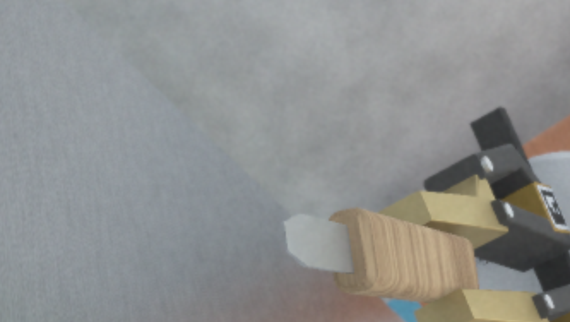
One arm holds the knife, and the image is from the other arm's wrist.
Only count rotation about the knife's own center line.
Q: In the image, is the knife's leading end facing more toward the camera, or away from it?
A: Toward
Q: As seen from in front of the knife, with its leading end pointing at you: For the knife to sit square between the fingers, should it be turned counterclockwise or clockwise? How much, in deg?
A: Counterclockwise, 15°
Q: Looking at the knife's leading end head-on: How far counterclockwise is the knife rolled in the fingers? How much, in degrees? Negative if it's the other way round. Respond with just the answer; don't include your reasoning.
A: -15
